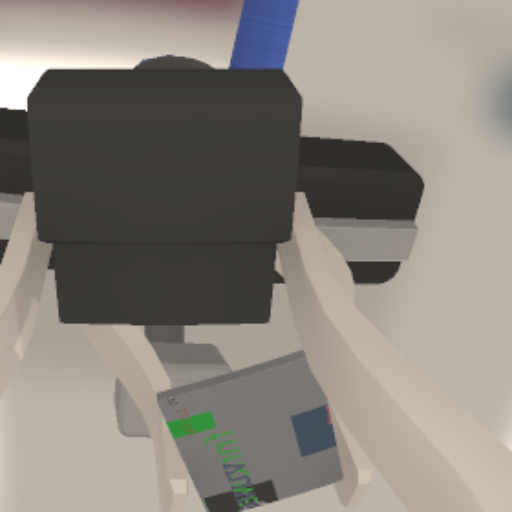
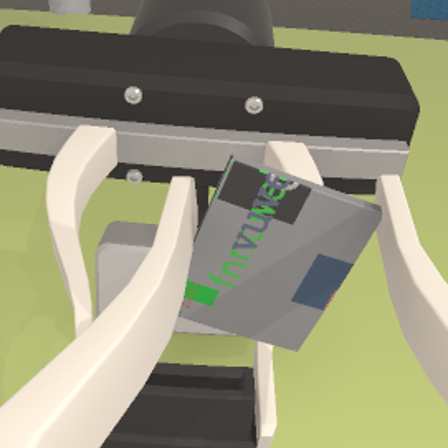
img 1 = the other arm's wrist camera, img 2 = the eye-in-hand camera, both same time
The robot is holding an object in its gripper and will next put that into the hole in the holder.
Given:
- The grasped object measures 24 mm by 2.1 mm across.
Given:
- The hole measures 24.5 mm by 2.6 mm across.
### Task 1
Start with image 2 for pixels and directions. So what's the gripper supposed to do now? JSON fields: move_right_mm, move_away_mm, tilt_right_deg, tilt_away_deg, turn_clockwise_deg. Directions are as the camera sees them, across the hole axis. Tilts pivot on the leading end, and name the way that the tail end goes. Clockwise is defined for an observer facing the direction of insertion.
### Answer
{"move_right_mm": -10.2, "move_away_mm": -5.3, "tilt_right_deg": -16, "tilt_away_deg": -1, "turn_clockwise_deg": -5}
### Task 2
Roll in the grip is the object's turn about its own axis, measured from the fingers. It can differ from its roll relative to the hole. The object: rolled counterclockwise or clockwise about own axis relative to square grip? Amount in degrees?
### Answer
counterclockwise, 1 deg
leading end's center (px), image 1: (236, 374)
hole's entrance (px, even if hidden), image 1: (164, 311)
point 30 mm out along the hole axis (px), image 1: (164, 446)
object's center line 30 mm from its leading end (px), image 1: (274, 491)
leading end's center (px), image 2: (231, 329)
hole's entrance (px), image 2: (169, 377)
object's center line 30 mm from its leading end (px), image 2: (304, 195)
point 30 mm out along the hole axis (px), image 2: (169, 249)
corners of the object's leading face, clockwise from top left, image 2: (165, 303), (296, 343), (297, 352), (163, 312)
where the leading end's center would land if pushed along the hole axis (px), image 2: (228, 359)
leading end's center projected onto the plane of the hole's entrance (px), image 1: (239, 331)
